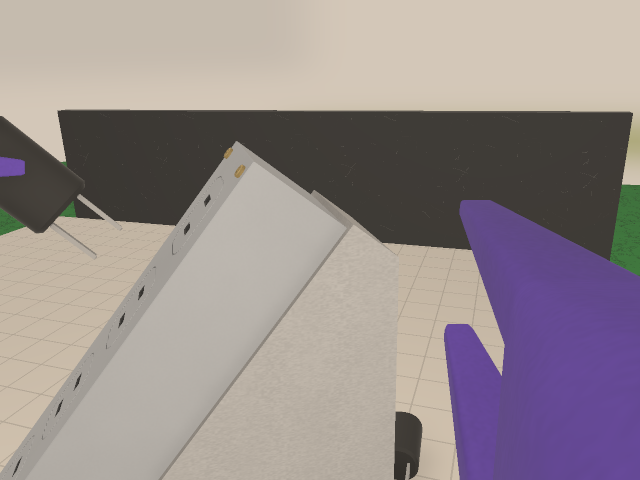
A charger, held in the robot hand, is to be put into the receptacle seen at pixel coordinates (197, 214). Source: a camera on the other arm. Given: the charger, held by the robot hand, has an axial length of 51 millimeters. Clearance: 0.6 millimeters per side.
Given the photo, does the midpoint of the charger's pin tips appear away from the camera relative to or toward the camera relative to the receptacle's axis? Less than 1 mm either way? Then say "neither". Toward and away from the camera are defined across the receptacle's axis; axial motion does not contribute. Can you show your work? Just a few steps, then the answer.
Leading end at (108, 242), receptacle at (197, 214)
Gap along the axis ≈ 19.4 mm
Pushed straight in, it lands at (157, 270)
Its miss has a component of 2.5 px away from the camera
Scale that way ≈ 0.5 px/mm
Offset = 2.5 / 0.5 = 5.0 mm
Final answer: Away
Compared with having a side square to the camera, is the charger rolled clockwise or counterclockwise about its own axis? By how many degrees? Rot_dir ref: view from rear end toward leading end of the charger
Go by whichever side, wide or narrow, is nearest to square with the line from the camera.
Clockwise, 3°
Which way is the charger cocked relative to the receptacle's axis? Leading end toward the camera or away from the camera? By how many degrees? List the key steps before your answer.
If it were straight, the charger would be seen about 86° from end-on
It's seen about 84° from end-on
Its rear end leans 86 - 84 = 2° toward the camera, so its leading end points away from the camera
Final answer: Away, 2°
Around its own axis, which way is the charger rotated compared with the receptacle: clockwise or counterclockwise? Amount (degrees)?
Counterclockwise, 14°
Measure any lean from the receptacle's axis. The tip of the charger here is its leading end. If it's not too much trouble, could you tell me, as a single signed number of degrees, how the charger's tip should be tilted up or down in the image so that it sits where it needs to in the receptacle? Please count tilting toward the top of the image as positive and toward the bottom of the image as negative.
+8°
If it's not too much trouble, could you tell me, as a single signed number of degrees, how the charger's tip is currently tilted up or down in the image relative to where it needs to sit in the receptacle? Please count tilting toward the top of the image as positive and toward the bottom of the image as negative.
-8°
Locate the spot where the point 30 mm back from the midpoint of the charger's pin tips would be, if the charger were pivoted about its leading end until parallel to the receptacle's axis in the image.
(23, 194)
